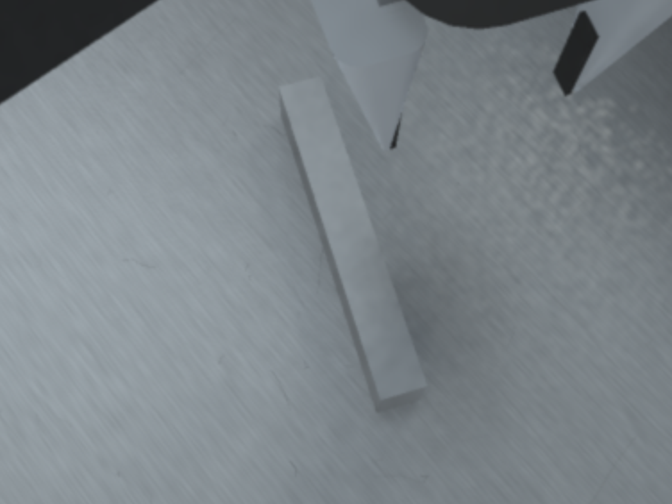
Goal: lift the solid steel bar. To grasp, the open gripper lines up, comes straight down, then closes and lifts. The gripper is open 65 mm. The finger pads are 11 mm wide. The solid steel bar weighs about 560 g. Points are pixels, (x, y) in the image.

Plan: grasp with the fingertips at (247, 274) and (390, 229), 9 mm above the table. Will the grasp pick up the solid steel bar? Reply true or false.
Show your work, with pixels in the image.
Way in: clear.
The fingers overlap it by 17 mm from their tips.
Width at the pads: 19 mm
Once gripped, the pads press on it head-on.
Weight: about 560 g
Center of mass: (347, 239), 1 mm horizontally from the middle of where it's gripped
The pads can hold that.
Answer: true
